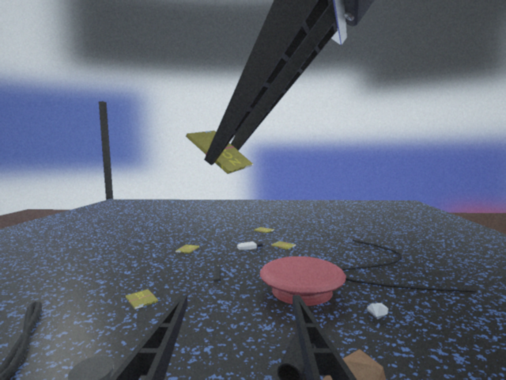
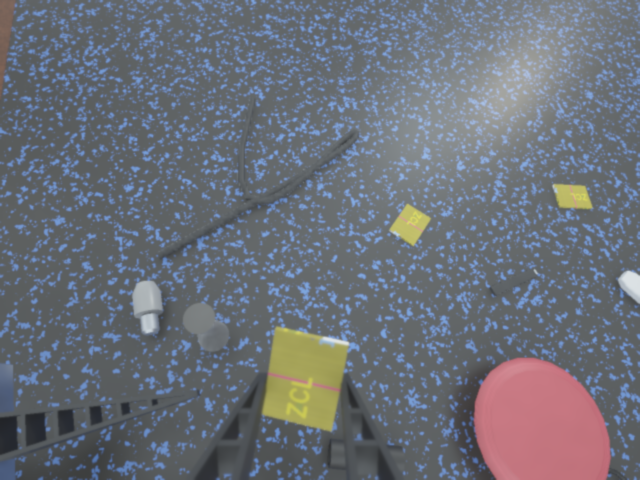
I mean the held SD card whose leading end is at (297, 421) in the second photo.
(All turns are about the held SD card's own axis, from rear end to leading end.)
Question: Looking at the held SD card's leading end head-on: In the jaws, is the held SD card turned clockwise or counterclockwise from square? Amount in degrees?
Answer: counterclockwise, 8°
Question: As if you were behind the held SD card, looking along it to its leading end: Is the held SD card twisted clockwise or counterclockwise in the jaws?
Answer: clockwise
